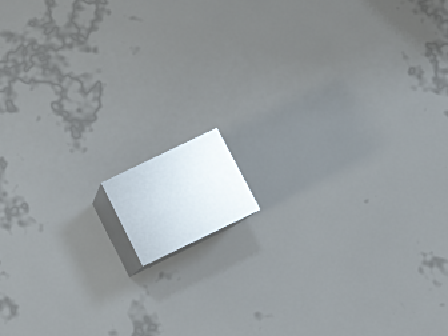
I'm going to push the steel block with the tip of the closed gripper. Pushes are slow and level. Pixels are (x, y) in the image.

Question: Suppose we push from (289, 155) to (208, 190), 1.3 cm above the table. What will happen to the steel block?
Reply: It slides along with almost no turn.
